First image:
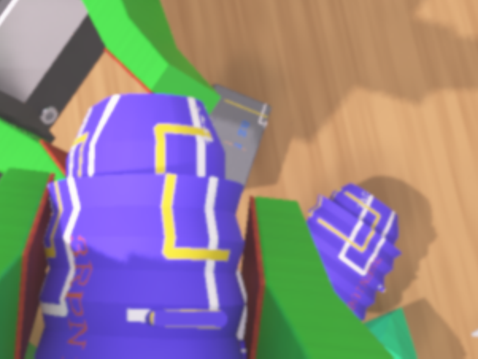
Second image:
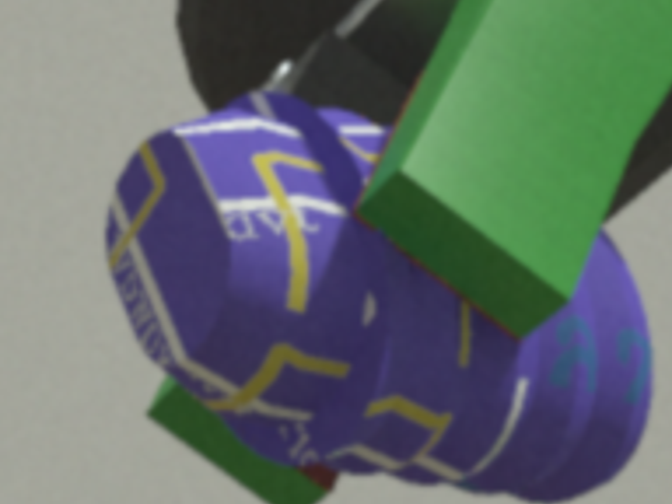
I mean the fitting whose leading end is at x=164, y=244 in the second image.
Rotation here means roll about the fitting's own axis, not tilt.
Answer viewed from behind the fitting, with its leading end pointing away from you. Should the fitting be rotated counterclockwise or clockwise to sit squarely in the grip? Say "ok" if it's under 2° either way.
Counterclockwise

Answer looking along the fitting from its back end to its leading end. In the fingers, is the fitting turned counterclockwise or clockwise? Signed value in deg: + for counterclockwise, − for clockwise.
-17

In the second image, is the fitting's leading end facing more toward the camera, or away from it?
Toward
